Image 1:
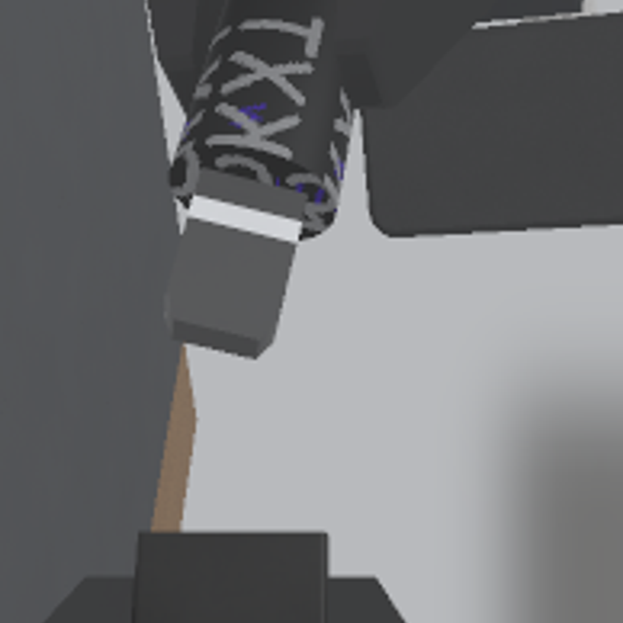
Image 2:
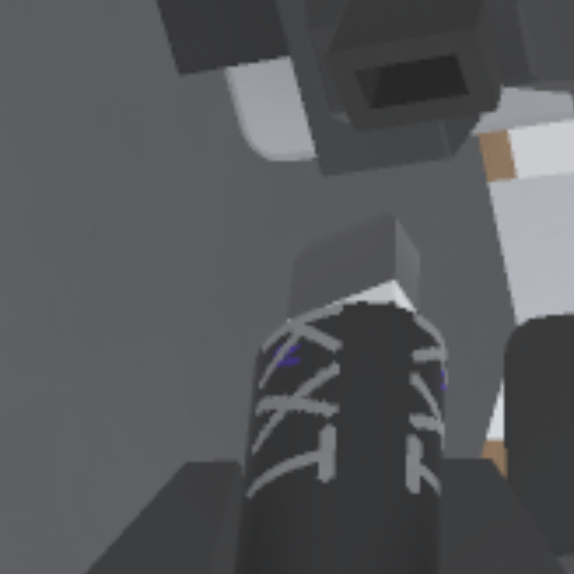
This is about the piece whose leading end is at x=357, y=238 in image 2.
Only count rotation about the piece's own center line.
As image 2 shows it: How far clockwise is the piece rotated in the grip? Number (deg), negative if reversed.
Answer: -26
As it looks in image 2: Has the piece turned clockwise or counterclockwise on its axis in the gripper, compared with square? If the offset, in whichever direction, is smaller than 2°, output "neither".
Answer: counterclockwise
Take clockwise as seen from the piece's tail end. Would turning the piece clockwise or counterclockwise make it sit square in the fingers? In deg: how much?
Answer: 26° clockwise
